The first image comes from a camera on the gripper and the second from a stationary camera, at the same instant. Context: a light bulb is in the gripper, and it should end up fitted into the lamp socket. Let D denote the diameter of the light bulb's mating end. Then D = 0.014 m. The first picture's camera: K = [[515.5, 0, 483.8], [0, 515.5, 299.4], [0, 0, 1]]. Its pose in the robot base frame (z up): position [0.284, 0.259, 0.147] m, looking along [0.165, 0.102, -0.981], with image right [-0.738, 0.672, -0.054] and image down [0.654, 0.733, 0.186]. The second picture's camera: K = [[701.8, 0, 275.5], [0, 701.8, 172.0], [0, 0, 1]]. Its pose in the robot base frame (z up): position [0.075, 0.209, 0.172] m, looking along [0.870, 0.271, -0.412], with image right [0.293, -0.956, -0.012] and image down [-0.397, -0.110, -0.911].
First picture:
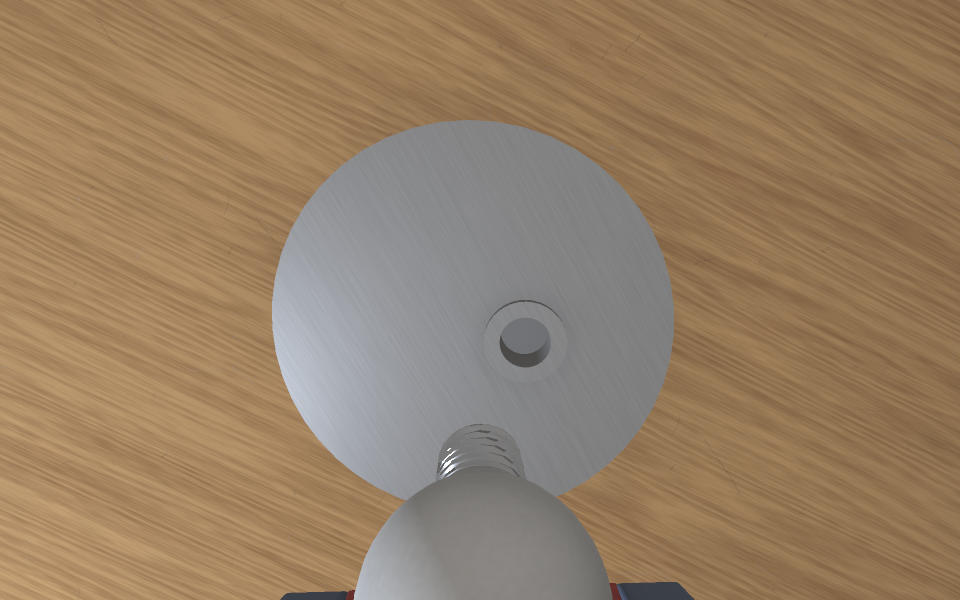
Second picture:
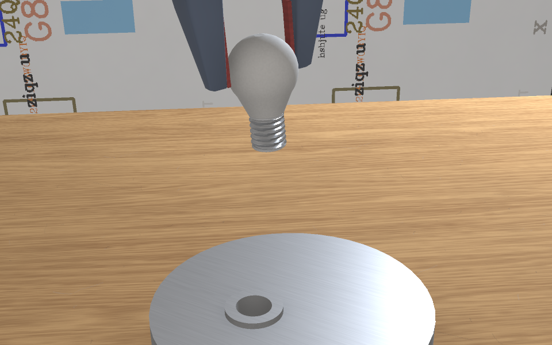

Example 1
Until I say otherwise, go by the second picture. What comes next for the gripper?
Tilt the light bulb's rear end 4 deg to the right, pivoting on its leading end. Shift the light bulb 8 mm to the left and 5 mm nearer to the camera. Then push it straight in.
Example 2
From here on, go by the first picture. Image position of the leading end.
(480, 461)
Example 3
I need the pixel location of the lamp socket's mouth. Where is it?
(525, 342)
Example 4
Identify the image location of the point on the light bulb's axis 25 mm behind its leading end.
(482, 569)
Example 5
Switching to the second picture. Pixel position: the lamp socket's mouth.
(253, 305)
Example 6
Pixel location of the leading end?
(269, 145)
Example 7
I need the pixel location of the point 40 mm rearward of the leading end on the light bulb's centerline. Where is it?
(260, 45)
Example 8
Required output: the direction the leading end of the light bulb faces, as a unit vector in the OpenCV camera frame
[0.08, 0.90, 0.44]
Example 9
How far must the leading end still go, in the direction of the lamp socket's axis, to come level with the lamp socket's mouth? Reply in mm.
71 mm
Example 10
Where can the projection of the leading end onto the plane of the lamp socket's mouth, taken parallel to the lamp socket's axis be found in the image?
(271, 298)
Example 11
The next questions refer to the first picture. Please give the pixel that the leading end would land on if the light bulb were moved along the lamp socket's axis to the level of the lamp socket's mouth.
(495, 343)
